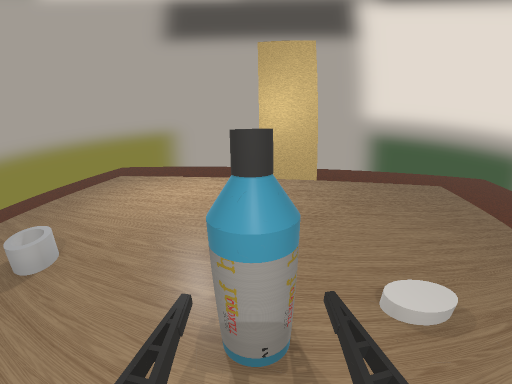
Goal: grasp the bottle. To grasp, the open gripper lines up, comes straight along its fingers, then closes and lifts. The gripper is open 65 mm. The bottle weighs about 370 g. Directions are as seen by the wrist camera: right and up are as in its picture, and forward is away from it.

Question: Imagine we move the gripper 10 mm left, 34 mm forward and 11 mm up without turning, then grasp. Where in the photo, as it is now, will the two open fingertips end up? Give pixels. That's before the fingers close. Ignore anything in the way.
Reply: (189, 258) and (294, 257)

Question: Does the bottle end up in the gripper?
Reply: No.
